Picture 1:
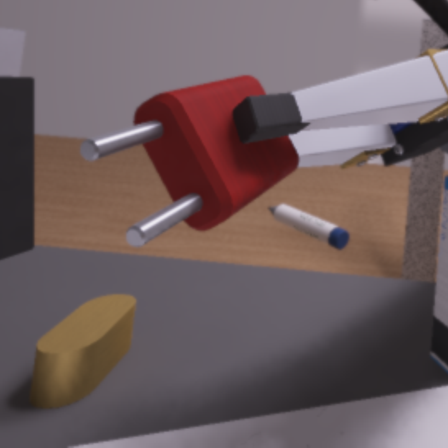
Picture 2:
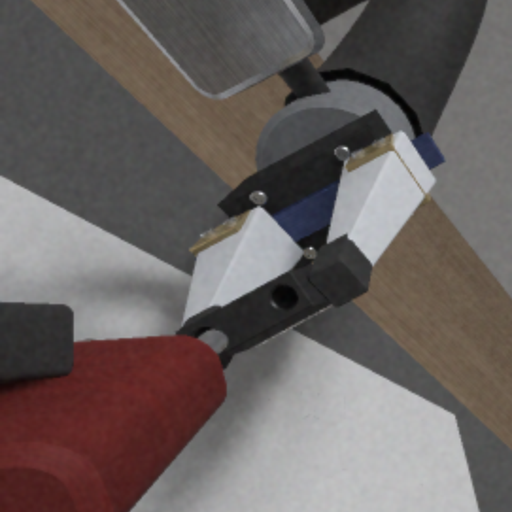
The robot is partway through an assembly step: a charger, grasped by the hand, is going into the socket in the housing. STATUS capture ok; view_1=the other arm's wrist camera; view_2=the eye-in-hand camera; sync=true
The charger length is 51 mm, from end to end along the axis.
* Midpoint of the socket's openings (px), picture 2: (244, 318)
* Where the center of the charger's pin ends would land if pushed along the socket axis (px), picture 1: (27, 216)
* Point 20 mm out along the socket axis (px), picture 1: (145, 138)
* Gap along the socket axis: 12.3 mm
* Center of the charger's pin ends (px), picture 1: (110, 194)
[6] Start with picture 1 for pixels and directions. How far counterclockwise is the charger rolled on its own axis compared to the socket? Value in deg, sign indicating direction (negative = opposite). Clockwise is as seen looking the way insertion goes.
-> -28
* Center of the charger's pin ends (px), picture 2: (156, 343)
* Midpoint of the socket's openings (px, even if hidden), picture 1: (22, 159)
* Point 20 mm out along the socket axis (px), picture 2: (176, 336)
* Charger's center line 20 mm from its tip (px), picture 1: (188, 159)
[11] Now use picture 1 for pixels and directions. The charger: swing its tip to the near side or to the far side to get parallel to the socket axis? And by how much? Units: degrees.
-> 12° to the far side
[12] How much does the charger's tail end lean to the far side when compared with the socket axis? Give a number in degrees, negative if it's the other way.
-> 12
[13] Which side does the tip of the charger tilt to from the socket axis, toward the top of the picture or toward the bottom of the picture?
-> Down
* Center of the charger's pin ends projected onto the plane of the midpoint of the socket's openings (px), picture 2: (201, 332)
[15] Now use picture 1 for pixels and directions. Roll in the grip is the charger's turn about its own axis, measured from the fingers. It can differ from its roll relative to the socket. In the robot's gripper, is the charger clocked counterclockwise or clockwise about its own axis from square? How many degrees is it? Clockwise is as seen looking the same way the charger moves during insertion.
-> 5° counterclockwise
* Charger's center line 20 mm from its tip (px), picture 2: (87, 390)
